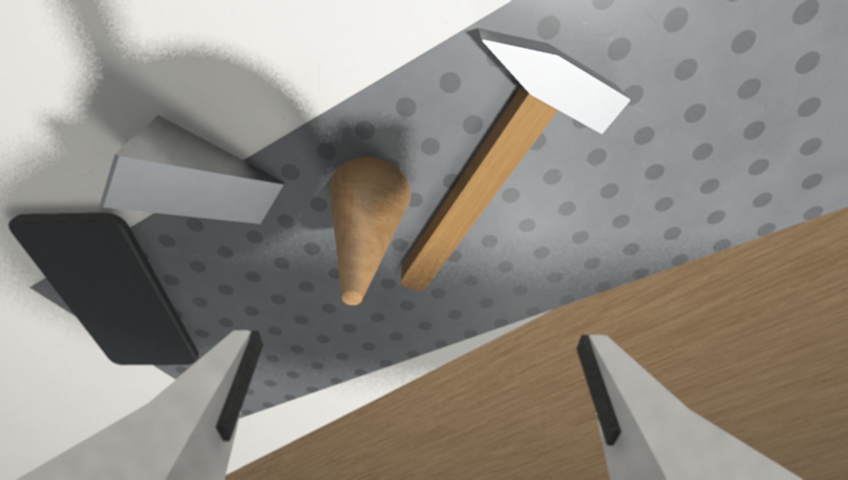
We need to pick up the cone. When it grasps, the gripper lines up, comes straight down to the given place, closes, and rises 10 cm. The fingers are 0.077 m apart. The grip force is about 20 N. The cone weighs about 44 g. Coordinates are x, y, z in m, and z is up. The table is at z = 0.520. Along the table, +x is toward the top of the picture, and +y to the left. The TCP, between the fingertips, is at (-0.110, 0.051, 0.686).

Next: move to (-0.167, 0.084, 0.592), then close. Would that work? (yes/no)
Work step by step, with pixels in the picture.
Open fingertips: (276, 258) and (435, 260)
Their height above the table: 0.072 m
Way in: clear.
The fingers overlap it by 0.010 m from their tips.
They meet a corner or a slope.
That's too steep for friction to hold.
Answer: no
